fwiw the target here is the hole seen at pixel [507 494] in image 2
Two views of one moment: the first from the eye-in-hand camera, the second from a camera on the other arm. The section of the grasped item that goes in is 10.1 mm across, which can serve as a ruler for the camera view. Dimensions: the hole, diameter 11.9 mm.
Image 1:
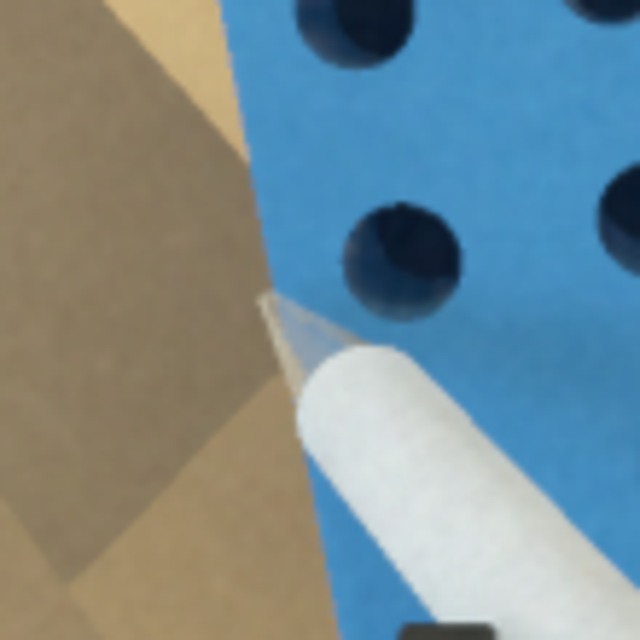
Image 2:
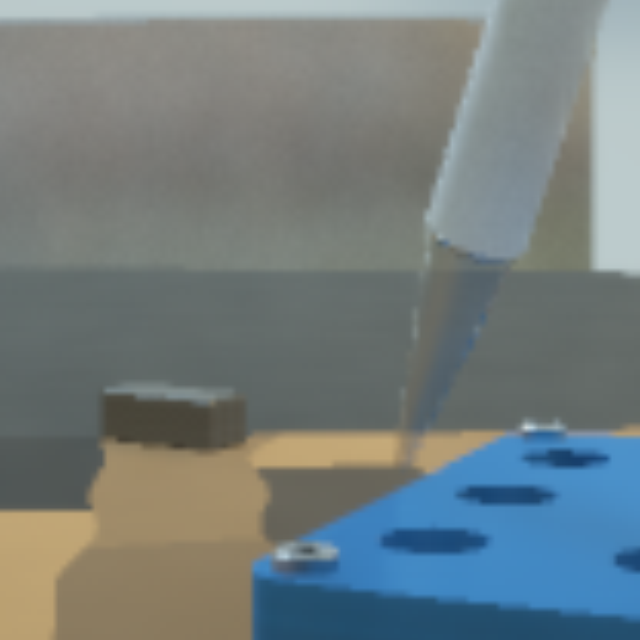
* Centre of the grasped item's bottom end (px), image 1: [269, 300]
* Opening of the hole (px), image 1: [402, 262]
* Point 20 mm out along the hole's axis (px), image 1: [379, 292]
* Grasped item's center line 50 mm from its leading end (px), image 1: [436, 493]
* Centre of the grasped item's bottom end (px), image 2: [401, 464]
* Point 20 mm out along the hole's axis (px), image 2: [509, 324]
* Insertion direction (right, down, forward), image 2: [-0.01, 0.99, 0.12]
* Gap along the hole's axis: 2.8 mm
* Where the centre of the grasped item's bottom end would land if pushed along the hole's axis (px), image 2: [401, 488]
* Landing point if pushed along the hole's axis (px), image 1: [274, 296]

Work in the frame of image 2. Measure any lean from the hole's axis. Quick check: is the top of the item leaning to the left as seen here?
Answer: No.

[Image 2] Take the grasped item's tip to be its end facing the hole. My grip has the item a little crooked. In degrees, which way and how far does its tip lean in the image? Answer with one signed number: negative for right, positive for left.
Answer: 16°

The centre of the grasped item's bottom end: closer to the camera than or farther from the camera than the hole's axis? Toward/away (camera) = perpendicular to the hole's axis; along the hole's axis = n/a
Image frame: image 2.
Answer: Farther

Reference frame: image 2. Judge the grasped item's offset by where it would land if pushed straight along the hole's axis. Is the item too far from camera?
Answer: Yes

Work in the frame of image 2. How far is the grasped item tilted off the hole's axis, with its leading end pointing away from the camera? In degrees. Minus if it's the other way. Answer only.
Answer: +20

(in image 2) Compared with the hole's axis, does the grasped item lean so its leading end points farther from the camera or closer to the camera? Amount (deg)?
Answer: Farther, 20 degrees

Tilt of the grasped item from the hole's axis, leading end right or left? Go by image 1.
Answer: Left

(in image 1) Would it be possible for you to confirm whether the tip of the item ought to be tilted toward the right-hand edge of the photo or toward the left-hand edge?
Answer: It ought to be tilted toward the right-hand edge.
